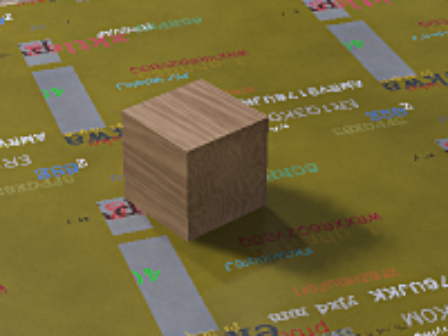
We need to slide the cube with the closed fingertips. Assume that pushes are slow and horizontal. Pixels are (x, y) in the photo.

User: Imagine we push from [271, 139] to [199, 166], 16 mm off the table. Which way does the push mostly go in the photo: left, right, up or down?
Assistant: left

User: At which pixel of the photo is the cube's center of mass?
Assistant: [194, 158]

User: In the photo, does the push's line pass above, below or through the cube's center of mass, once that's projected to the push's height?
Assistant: Through it

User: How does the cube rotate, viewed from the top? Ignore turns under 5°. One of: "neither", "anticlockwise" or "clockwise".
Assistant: neither
